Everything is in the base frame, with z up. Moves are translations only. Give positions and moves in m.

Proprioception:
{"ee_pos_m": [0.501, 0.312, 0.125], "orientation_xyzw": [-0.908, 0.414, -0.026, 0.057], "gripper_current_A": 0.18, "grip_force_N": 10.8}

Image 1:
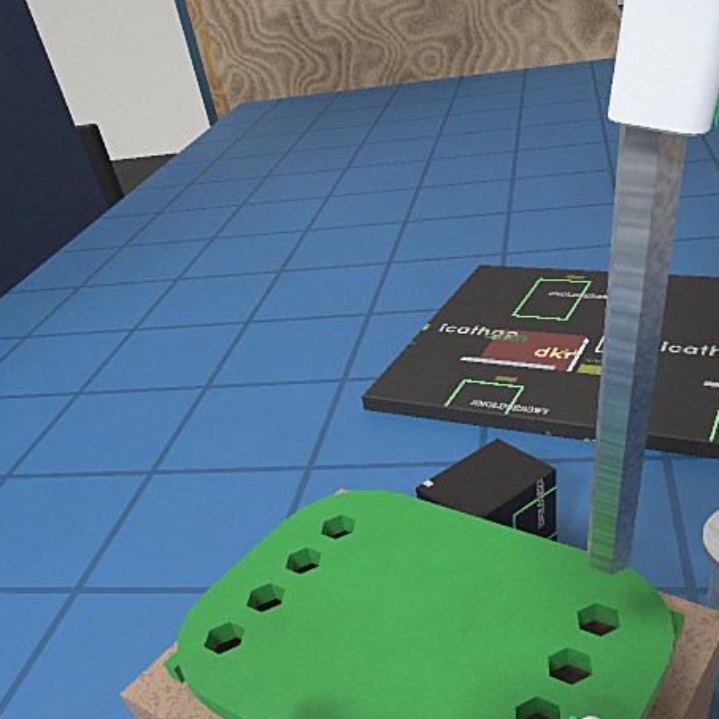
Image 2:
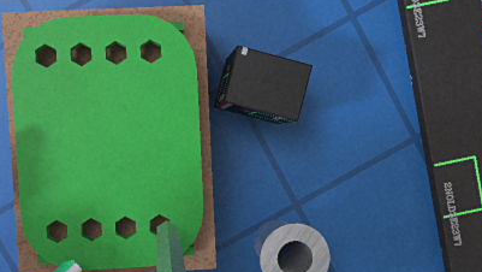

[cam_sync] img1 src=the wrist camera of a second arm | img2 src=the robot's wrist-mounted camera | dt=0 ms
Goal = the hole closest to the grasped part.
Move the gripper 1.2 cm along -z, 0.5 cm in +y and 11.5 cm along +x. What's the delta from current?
[0.115, 0.005, -0.012]
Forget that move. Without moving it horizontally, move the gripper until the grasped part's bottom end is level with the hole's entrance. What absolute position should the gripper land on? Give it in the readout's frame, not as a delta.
[0.501, 0.312, 0.113]
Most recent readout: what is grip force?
10.8 N
